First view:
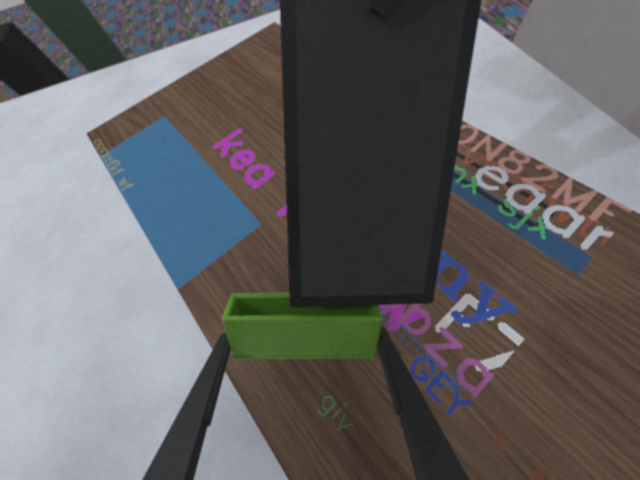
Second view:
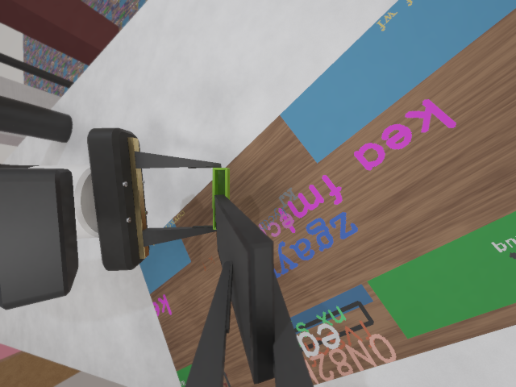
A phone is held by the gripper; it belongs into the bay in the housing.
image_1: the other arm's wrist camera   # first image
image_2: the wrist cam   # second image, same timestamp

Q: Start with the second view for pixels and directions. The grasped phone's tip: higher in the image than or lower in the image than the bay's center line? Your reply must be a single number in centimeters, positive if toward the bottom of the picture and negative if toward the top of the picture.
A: 2.2
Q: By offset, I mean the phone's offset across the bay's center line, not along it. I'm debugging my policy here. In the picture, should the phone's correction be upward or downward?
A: Upward
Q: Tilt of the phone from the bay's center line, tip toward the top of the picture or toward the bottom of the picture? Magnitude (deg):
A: 0 degrees
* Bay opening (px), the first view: (303, 304)
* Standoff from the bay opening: 0.1 cm
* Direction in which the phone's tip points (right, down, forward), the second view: [-0.29, -0.12, 0.95]
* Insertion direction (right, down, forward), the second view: [-0.04, -0.12, 0.99]
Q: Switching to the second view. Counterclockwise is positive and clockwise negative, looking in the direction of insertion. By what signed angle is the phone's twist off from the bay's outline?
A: +3°
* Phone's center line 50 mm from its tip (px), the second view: (228, 240)
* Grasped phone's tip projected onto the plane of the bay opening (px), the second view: (220, 222)
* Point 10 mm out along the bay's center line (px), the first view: (302, 285)
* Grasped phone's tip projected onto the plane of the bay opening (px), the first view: (359, 303)
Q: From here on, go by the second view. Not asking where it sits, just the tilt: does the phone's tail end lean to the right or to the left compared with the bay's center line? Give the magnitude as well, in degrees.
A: Right, 14 degrees
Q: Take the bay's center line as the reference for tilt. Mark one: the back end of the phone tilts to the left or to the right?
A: right
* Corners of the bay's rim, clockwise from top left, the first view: (235, 296), (371, 295), (376, 313), (228, 314)
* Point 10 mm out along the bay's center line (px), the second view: (218, 201)
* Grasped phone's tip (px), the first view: (359, 301)
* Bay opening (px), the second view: (219, 199)
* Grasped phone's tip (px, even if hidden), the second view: (220, 222)
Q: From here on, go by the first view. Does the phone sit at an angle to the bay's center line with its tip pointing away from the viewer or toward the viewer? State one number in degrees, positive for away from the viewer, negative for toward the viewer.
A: -14
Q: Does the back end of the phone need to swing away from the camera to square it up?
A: No
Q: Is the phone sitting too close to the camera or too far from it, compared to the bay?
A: Too far
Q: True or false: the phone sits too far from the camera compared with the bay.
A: True
